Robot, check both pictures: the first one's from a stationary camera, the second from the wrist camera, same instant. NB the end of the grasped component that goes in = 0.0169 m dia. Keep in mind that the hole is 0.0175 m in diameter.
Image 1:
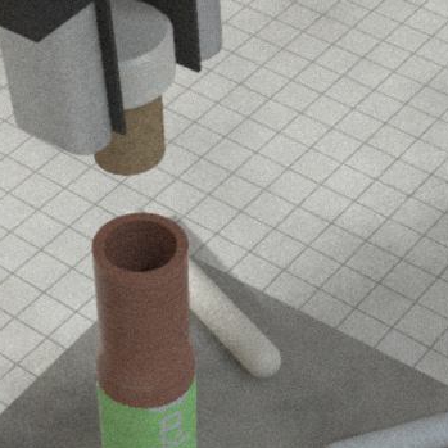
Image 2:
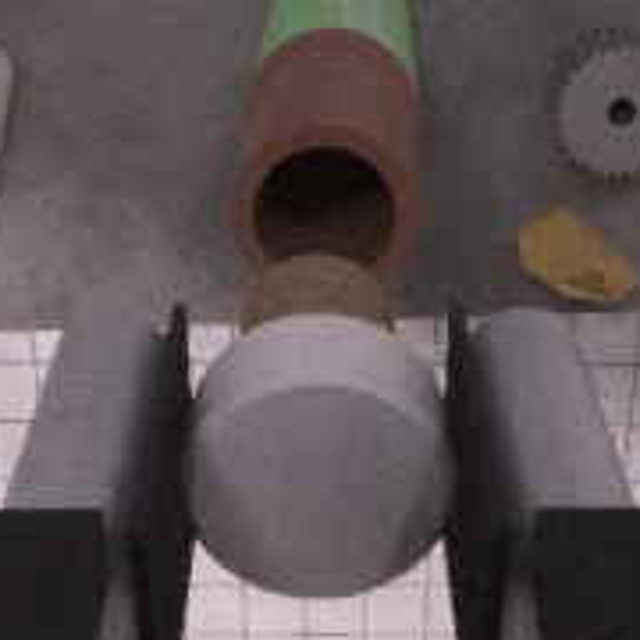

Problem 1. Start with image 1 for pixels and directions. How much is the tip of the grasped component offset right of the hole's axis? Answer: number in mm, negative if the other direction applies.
-1.4
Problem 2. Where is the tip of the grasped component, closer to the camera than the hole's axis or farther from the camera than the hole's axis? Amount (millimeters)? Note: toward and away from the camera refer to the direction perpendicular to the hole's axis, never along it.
farther, 1.2 mm
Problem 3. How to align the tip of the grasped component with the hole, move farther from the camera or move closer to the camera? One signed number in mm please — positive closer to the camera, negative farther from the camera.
1.2
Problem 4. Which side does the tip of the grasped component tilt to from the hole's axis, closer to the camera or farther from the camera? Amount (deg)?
0°
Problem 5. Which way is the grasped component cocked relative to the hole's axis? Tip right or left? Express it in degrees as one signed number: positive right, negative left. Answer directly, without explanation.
3
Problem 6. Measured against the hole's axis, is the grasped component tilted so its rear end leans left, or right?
left
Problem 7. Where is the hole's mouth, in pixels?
(140, 245)
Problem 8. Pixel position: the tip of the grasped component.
(129, 151)
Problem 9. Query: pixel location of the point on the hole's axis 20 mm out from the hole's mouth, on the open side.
(137, 182)
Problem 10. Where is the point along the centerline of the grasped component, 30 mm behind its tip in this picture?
(115, 40)
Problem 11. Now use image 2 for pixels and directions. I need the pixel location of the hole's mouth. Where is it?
(324, 216)
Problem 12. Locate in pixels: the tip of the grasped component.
(317, 324)
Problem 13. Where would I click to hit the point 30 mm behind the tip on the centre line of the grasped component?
(318, 480)
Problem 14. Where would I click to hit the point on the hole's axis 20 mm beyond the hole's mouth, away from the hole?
(319, 278)
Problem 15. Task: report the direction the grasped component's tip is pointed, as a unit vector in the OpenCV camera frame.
[0.00, -0.51, 0.86]
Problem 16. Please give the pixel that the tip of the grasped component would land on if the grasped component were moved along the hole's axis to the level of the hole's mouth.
(324, 230)
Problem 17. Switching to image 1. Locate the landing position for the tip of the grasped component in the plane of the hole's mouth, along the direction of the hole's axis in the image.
(134, 242)
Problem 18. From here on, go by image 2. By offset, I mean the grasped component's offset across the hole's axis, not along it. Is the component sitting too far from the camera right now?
Yes
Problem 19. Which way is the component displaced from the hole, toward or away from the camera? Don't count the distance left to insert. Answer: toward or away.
away
